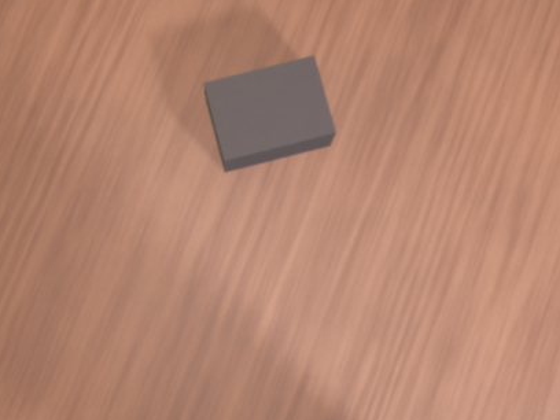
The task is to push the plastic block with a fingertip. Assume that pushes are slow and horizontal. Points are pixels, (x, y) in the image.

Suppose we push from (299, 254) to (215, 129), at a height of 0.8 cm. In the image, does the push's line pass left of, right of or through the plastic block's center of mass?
Left of it

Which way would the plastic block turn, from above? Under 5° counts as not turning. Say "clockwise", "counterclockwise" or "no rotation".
clockwise
